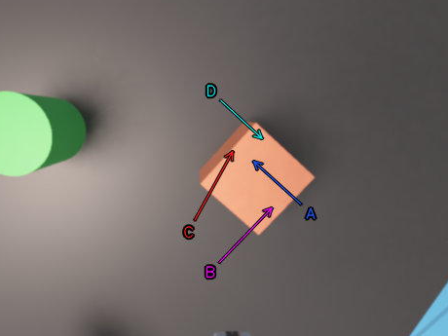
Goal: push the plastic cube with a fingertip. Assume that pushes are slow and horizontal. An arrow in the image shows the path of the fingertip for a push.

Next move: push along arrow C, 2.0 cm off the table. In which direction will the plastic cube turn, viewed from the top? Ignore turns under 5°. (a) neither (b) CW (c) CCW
b
